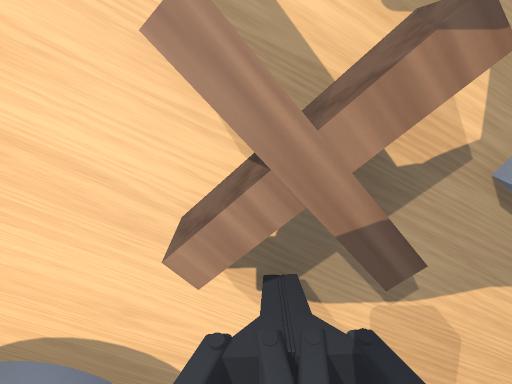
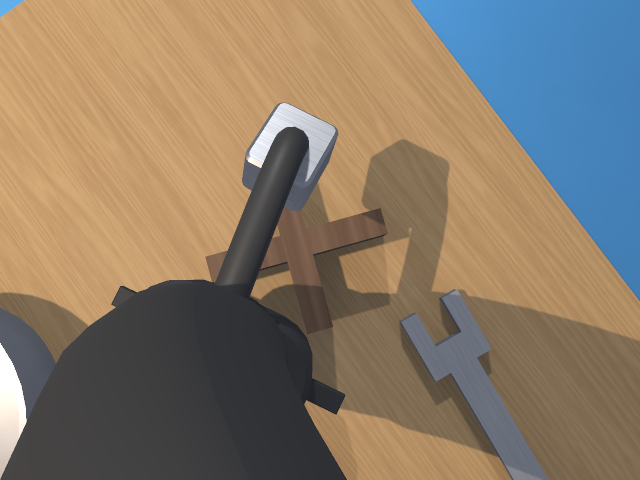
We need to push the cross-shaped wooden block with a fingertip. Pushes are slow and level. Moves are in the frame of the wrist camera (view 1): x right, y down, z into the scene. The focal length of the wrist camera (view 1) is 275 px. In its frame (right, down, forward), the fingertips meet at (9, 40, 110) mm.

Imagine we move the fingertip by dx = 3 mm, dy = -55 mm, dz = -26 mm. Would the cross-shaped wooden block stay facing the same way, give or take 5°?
Yes

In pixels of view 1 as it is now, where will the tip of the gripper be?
(296, 141)

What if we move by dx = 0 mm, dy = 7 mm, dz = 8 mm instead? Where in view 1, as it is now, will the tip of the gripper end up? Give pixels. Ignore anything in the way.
(278, 301)

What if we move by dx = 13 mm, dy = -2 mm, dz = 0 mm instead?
(311, 287)

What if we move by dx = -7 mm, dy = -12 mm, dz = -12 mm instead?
(263, 270)
